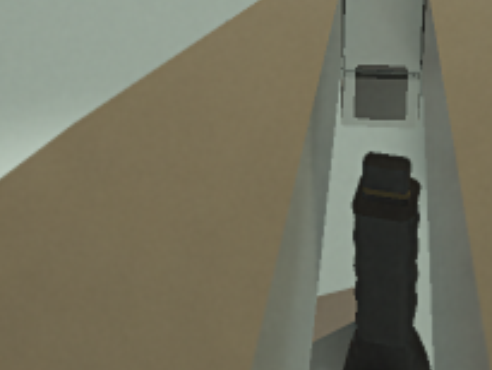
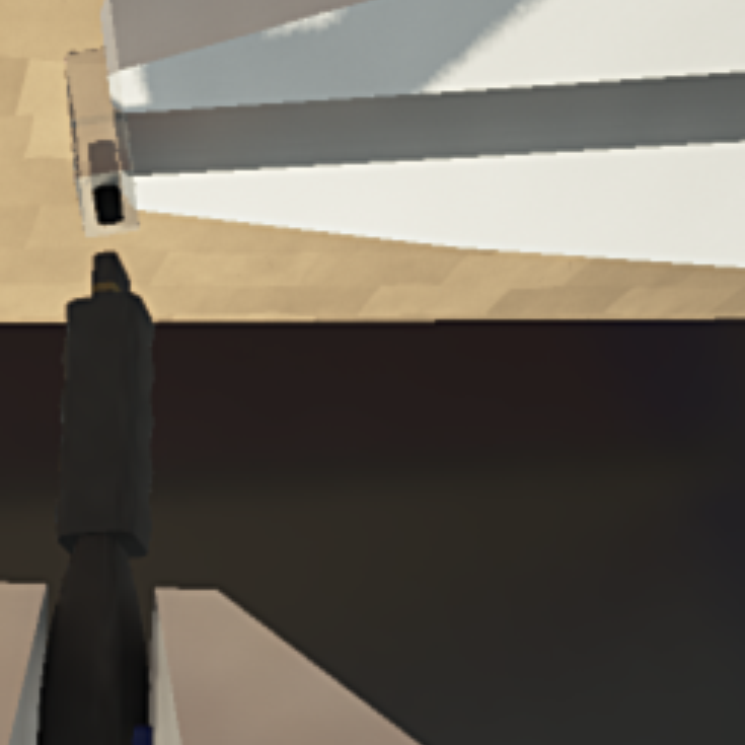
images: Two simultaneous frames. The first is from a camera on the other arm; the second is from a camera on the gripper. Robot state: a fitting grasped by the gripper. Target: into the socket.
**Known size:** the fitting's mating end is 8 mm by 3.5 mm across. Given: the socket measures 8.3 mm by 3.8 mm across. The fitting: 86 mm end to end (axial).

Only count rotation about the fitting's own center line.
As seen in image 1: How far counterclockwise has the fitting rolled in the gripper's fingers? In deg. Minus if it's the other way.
-18
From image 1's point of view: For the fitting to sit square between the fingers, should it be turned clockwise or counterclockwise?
counterclockwise
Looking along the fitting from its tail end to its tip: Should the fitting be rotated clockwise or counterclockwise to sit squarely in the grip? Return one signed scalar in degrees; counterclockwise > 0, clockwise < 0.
-18
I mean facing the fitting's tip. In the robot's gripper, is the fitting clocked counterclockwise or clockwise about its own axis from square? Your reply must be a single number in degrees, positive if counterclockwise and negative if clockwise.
-18
